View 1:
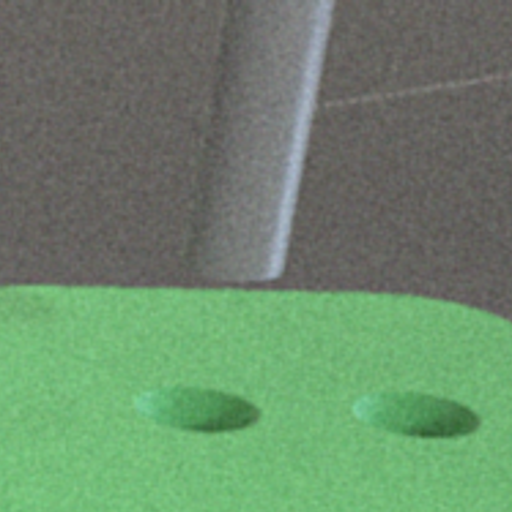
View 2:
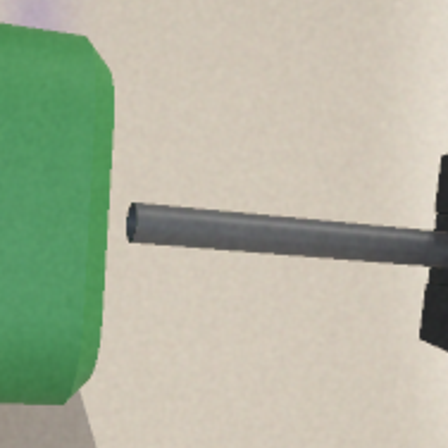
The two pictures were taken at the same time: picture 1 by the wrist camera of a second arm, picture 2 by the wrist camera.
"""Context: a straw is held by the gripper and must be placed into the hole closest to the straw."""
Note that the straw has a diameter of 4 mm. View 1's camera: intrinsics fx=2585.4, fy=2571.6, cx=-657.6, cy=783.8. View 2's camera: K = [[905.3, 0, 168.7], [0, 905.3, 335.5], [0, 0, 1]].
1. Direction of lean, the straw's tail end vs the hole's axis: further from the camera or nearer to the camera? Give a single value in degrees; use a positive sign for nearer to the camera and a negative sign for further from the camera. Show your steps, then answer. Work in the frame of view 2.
Tip at (131, 222)
30 mm back along its center line: (395, 245)
If it were straight, that would be at (395, 245)
The difference has a component of 0.7 px nearer to the camera
At about 4.92 px/mm, that's 0.7 / 4.92 = 0.1 mm
Its tail end leans asin(0.1 / 30) = 0° that way
=> 0
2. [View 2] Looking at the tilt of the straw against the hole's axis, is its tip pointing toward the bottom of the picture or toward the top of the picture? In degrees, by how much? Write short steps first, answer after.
Tip at (131, 222)
30 mm back along its center line: (395, 245)
If it were straight, that would be at (395, 245)
The difference has a component of 0.3 px toward the top of the picture
At about 9.21 px/mm, that's 0.3 / 9.21 = 0.0 mm
Its tail end leans asin(0.0 / 30) = 0° that way
=> 0°
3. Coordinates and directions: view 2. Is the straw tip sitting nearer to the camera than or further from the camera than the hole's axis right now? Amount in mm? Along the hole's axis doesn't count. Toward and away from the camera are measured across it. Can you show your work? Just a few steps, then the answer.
View 2: tip at (131, 222), hole at (67, 216)
View 1: tip at (231, 264), hole at (197, 409)
Let g be the gap along the axis, d the offset away from view 2's camera, and s the offset downward in view 2
s ≈ 0.0 mm
In view 2 it looks 6.3 mm out along the axis: 0.98 g - 0.19 d = 6.3
In view 1 it looks 0.3 mm across the axis (right is positive): -0.94 d - 0.33 s = 0.3
Solving: g = 6.4 mm, d = -0.3 mm
=> 0.3 mm nearer
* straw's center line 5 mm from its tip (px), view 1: (252, 144)
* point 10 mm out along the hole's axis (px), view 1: (237, 177)
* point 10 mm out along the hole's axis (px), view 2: (165, 225)
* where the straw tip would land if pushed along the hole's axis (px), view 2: (68, 216)
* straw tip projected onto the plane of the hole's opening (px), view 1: (205, 408)
